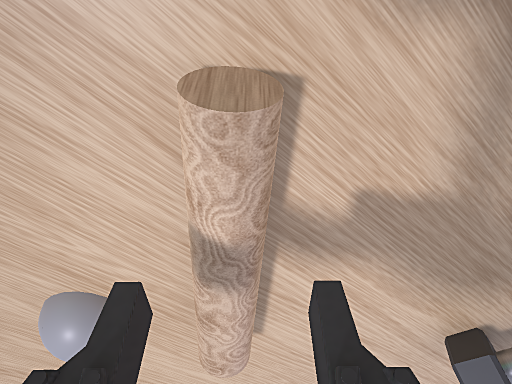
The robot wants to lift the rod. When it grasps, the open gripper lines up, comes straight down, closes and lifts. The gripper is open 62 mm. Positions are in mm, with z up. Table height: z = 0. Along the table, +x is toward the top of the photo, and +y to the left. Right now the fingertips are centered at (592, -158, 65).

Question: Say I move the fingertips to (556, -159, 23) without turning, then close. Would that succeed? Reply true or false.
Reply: true
